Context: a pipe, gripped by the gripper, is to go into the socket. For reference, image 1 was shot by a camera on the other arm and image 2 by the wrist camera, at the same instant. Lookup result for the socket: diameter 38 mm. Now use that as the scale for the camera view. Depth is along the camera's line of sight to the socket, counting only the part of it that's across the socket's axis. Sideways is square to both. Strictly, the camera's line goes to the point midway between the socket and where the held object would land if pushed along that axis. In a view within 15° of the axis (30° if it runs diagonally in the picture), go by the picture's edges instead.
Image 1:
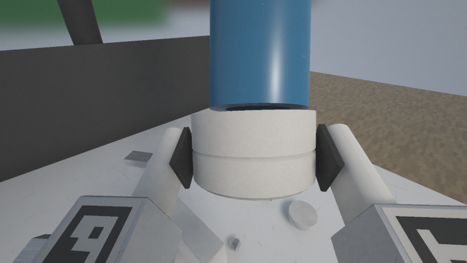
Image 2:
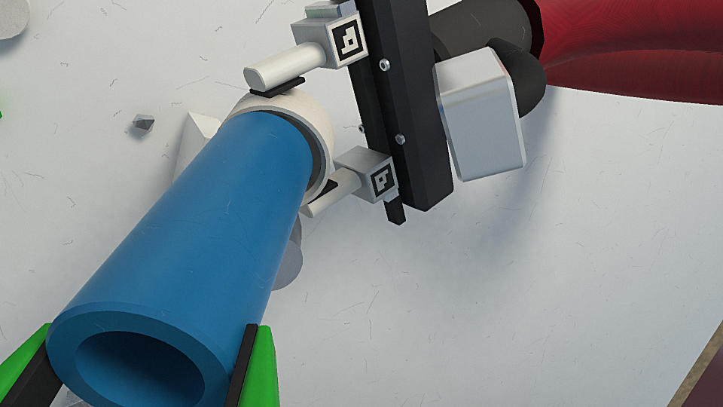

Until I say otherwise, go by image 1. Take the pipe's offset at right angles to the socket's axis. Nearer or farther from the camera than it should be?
farther

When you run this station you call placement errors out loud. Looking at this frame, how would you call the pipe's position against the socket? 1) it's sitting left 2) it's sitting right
2

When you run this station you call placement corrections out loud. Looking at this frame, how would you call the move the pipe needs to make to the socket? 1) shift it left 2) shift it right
1

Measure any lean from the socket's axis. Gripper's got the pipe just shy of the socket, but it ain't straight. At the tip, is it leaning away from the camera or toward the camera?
Toward

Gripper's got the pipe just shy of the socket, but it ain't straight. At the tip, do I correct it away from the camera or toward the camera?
Away

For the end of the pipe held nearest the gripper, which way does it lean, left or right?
right

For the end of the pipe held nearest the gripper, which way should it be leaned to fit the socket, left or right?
left

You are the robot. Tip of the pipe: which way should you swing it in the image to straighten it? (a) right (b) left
a
